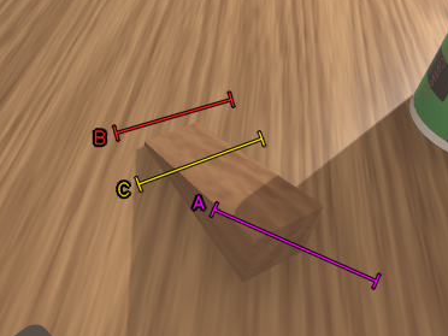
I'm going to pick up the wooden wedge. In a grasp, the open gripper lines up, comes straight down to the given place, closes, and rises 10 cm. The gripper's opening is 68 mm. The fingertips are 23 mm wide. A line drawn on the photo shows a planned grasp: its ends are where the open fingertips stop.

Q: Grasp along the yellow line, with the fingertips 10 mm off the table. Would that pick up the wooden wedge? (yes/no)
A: yes
